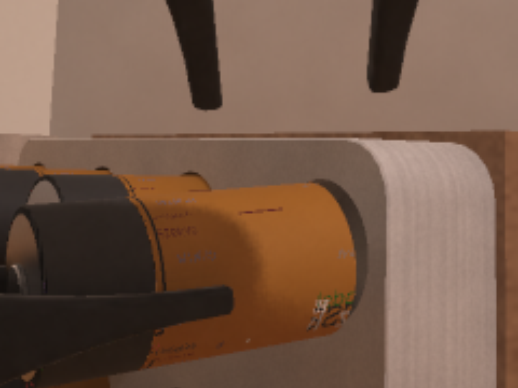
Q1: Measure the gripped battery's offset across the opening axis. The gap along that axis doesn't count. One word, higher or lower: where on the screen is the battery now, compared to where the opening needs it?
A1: lower
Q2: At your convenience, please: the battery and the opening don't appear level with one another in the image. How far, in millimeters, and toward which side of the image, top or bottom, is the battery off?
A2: Toward the bottom, 1.0 mm
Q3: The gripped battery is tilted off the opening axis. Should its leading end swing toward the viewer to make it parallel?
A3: no
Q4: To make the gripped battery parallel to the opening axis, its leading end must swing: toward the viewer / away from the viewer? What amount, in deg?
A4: away, 7.2°
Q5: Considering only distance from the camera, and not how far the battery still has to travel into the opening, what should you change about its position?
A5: Move it farther from the camera
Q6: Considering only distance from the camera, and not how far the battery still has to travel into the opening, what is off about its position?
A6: It is too close to the camera
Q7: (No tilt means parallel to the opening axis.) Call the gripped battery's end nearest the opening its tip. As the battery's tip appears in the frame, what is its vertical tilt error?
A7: Tip tilted up
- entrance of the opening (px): [320, 251]
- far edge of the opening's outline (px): [278, 254]
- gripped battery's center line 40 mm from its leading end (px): [90, 287]
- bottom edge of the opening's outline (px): [324, 327]
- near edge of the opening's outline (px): [368, 249]
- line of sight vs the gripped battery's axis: 59.1°
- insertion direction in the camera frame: [0.80, 0.11, 0.59]
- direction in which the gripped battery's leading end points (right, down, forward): [0.86, 0.02, 0.50]
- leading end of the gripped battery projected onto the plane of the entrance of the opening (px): [365, 254]
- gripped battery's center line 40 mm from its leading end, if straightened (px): [102, 270]
